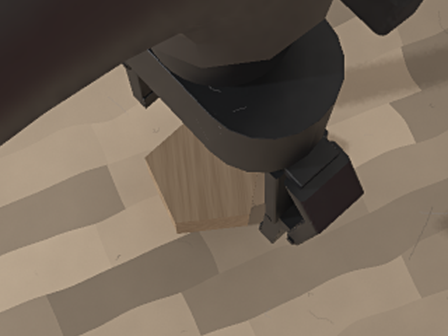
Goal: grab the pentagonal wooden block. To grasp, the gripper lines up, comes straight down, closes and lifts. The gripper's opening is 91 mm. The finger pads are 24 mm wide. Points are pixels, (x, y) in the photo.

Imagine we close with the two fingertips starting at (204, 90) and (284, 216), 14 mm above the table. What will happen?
It slips out as the fingers close.
